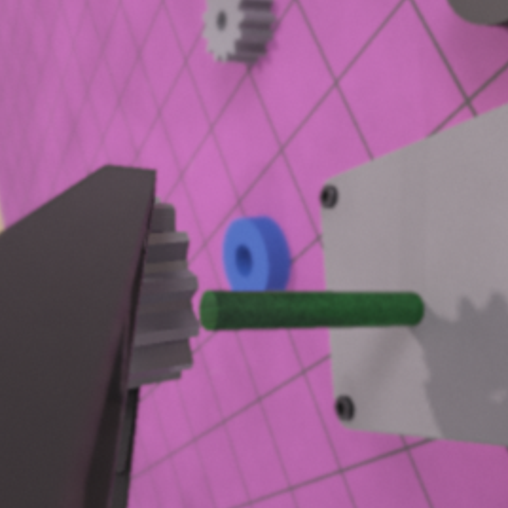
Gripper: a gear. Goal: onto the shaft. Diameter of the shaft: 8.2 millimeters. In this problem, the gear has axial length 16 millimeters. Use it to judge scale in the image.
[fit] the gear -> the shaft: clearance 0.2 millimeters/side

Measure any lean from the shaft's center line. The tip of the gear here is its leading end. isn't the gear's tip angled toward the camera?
yes
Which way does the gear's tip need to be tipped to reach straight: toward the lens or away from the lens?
Away from the lens, by 5°.
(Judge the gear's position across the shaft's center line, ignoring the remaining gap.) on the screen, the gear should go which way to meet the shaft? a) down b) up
a
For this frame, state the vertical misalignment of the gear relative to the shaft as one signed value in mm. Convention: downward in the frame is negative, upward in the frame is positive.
+4.3 mm
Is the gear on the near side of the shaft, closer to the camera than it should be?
Yes
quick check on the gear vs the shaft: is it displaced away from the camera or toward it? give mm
toward the camera, 2.2 mm
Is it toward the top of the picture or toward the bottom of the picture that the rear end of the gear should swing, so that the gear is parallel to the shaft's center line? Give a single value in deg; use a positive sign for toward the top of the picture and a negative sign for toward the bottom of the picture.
7
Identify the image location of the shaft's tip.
[207, 310]
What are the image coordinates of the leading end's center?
[165, 287]
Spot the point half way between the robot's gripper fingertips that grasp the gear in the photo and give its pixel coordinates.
[125, 283]
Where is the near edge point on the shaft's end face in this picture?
[217, 311]
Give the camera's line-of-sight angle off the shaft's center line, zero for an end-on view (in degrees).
63°
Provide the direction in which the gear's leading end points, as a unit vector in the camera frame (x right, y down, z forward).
[0.91, -0.09, 0.39]
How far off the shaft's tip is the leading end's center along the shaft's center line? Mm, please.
9.8 mm
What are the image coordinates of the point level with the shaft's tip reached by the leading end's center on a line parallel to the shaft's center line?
[213, 288]
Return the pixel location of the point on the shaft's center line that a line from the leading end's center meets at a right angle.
[160, 311]
